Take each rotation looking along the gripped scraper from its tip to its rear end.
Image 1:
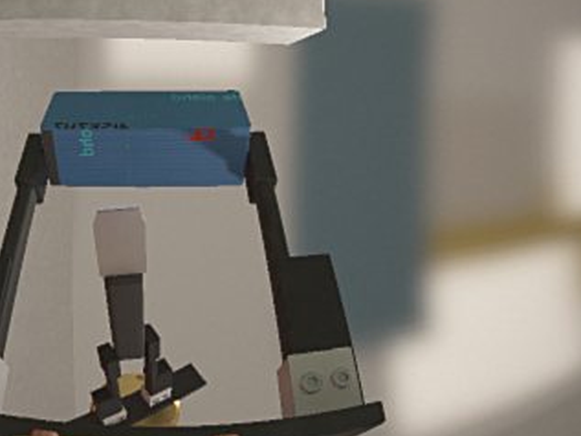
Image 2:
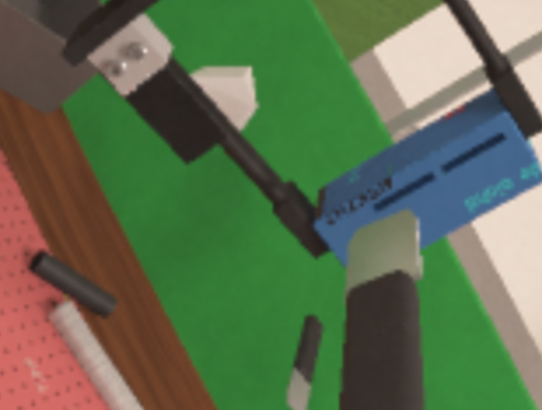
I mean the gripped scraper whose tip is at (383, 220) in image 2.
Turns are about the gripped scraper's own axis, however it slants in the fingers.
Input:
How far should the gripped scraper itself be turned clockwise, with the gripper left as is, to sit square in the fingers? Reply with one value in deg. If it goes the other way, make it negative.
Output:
-23
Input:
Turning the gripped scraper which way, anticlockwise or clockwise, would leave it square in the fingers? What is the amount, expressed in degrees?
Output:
anticlockwise, 23 degrees
